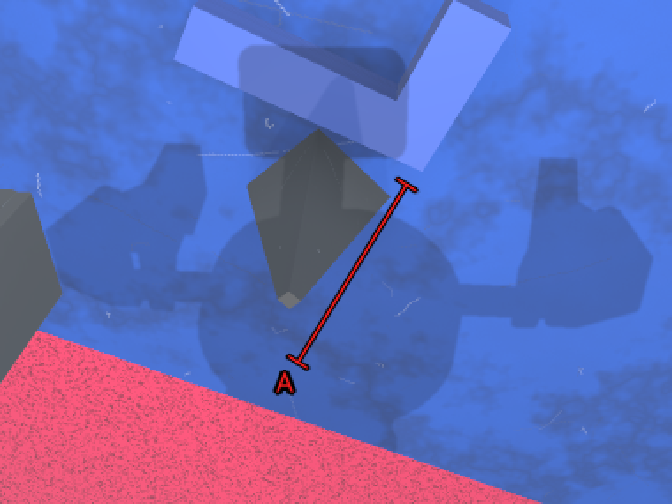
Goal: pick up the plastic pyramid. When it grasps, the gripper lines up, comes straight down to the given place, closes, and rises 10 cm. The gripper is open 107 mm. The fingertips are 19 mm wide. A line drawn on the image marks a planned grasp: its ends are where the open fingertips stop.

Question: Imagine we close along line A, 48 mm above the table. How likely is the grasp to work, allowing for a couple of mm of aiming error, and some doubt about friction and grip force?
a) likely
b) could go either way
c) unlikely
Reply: c
